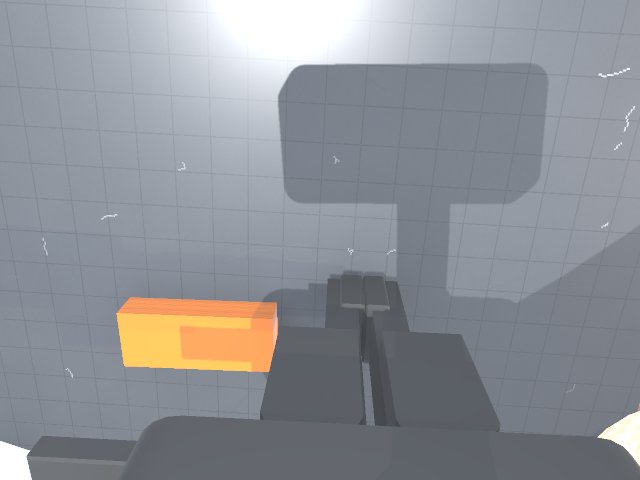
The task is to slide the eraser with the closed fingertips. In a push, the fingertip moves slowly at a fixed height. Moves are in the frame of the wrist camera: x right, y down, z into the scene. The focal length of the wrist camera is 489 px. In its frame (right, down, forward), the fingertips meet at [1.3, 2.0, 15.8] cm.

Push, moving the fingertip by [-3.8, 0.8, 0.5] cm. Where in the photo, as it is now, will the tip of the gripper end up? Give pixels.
[246, 324]

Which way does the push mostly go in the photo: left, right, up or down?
left

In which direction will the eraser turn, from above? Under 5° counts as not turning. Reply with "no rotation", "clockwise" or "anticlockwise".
no rotation
